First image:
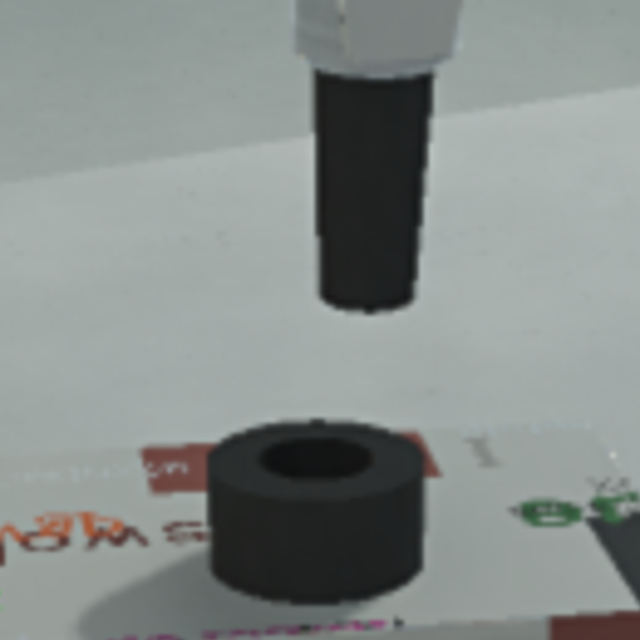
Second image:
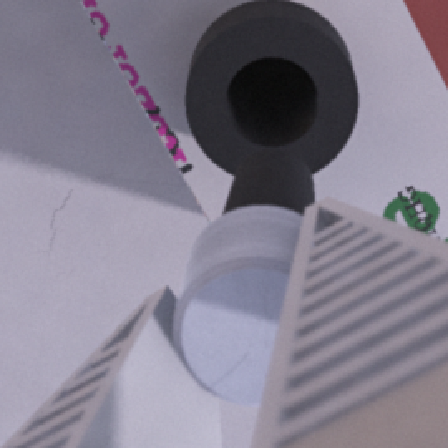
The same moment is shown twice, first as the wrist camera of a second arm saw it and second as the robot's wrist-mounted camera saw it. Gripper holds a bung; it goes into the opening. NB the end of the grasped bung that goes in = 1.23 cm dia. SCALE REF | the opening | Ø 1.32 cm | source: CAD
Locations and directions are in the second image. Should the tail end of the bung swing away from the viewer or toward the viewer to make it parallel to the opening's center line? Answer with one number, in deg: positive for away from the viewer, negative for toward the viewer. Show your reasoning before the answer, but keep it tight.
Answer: Tip at (273, 187)
30 mm back along its center line: (261, 289)
If it were straight, that would be at (275, 279)
The difference has a component of 10.3 px away from the viewer
At about 8.5 px/mm, that's 10.3 / 8.5 = 1.2 mm
Its tail end leans asin(1.2 / 30) = 2° that way, so its tip points toward the viewer
Answer: -2

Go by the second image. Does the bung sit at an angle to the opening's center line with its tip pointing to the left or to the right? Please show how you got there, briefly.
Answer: Tip at (273, 187)
30 mm back along its center line: (261, 289)
If it were straight, that would be at (275, 279)
The difference has a component of 14.1 px to the left
At about 9.25 px/mm, that's 14.1 / 9.25 = 1.5 mm
Its tail end leans asin(1.5 / 30) = 3° that way, so its tip points to the right
Answer: right

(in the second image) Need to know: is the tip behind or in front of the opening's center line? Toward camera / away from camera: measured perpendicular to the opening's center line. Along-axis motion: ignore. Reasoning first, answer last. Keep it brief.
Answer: The second image: tip at (273, 187), opening at (272, 102)
The first image: tip at (366, 295), opening at (315, 458)
Let g be the gap along the axis, d the offset away from the second image's camera, and s the offset to the right in the second image
s ≈ -0.1 mm
In the second image it looks 10.9 mm out along the axis: 0.27 g + 0.96 d = 10.9
In the first image it looks 17.5 mm out along the axis: 0.93 g - 0.11 d + 0.35 s = 17.5
Solving: g = 19.5 mm, d = 5.9 mm
Answer: behind
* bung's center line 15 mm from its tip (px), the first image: (371, 160)
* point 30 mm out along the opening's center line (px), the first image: (315, 195)
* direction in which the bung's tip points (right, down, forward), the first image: [-0.01, 0.85, 0.52]
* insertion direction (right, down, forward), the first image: [0.02, 0.89, 0.47]
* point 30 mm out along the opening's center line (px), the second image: (274, 170)
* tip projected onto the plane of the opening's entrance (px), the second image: (272, 142)
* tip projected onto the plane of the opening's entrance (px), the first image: (365, 464)
